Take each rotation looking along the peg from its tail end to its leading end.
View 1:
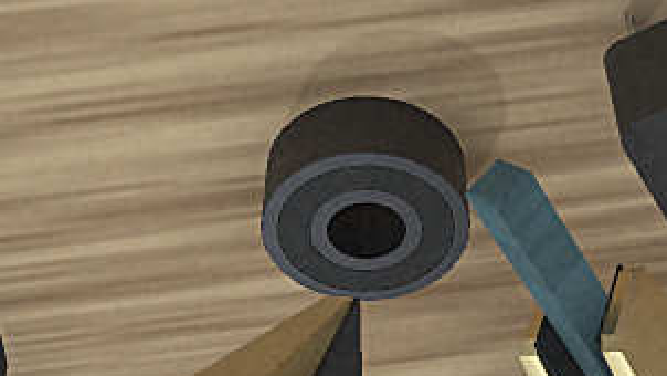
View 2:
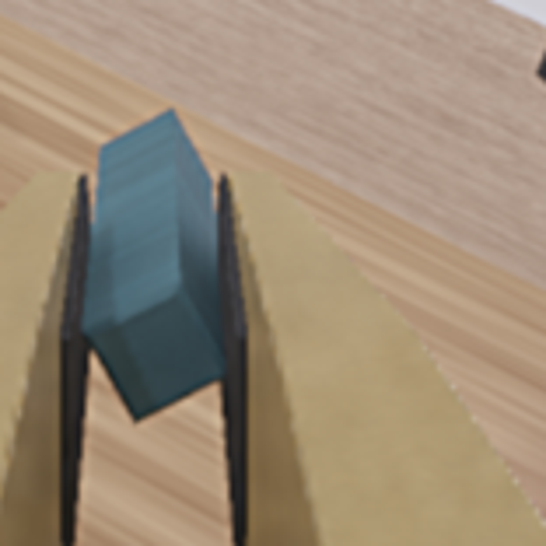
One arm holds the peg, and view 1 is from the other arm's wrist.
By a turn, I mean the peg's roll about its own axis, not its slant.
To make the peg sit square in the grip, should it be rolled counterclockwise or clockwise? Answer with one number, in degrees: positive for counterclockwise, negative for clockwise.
-28

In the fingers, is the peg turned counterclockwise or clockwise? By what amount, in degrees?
28° counterclockwise
